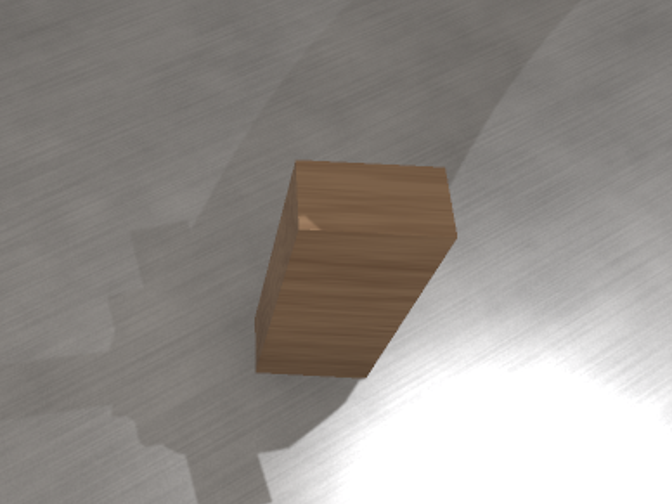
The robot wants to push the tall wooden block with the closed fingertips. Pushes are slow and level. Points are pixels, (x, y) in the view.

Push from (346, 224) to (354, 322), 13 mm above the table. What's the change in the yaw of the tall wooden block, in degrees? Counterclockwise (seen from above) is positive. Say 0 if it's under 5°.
-49
